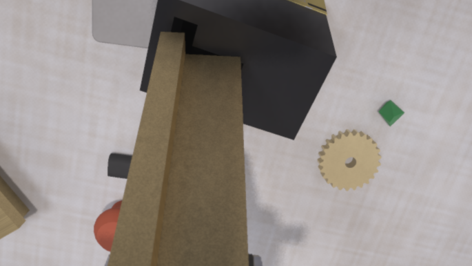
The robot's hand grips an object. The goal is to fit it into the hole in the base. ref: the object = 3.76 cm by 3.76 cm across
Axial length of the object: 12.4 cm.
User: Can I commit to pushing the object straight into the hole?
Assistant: No. Swing the object's rear end 7° left and 4° closer to the camera, pivoting on its leading end. Turn it 15° clockwise, as seen from its rear end. Then push it straight in.

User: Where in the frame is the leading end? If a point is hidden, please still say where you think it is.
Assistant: (201, 69)

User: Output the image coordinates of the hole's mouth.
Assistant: (202, 65)

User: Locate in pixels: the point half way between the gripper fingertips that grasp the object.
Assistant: (186, 259)

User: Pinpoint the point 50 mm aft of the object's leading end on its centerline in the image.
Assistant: (196, 135)

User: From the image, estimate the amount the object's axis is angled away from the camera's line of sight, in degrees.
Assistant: 32°

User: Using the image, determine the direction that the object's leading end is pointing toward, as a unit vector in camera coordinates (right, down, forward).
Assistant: [-0.03, -0.72, 0.70]

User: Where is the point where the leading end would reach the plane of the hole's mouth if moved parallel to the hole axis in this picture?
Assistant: (202, 65)

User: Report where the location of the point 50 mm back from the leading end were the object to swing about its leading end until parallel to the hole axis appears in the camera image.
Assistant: (184, 124)
